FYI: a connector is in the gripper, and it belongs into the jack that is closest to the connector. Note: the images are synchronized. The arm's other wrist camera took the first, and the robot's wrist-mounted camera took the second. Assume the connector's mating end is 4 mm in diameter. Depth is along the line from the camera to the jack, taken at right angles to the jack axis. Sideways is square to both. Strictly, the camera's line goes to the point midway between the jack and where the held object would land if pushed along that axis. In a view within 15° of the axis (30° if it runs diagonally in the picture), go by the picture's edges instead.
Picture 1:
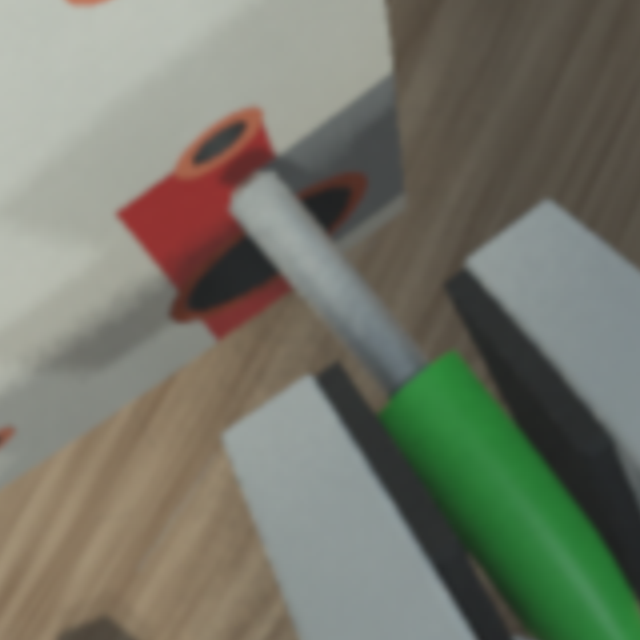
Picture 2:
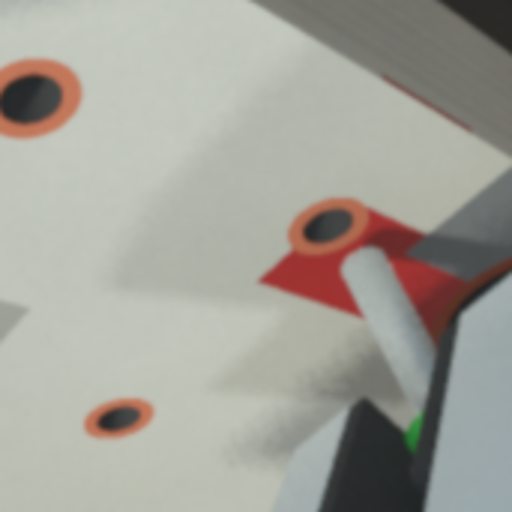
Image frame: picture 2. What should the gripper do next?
Swing the connector's rear end 4.7° left and 2.1° farther from the camera, pivoting on its tip. Shift the connector 2 mm left and 3 mm closer to the camera. Then slide it straight in.
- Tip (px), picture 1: (247, 186)
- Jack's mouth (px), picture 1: (219, 142)
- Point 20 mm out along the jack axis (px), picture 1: (386, 386)
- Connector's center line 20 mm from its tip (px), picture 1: (431, 411)
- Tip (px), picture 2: (360, 259)
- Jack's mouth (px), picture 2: (328, 226)
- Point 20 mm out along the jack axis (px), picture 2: (405, 418)
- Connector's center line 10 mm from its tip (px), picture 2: (406, 344)
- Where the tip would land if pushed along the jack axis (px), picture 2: (350, 235)
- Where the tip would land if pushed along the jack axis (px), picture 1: (225, 155)
